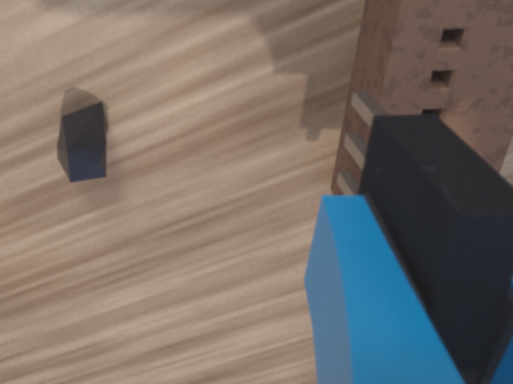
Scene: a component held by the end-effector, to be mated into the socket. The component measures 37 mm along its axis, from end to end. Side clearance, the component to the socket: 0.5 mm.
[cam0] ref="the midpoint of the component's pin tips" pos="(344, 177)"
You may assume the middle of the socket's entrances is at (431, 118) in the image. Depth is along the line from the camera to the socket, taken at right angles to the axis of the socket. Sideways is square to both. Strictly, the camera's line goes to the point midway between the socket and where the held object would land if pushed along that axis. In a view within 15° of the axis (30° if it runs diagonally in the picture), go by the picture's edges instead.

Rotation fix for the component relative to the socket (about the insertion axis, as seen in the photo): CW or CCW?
CCW
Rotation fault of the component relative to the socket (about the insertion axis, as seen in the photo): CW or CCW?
CW
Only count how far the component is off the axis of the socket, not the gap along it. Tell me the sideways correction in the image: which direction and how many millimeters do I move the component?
Right, 18.0 mm
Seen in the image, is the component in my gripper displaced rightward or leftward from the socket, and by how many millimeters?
Leftward, 18.0 mm
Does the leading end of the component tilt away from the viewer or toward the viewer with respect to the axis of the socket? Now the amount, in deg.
away, 1.4°
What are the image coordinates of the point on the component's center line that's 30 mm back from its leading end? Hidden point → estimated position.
(429, 304)
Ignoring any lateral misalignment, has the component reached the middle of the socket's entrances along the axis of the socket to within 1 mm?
no
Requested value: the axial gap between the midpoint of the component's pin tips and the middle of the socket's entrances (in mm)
7.1 mm
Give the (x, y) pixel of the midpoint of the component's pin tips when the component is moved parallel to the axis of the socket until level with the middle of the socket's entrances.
(333, 153)
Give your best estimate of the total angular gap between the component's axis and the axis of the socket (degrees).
6.2°
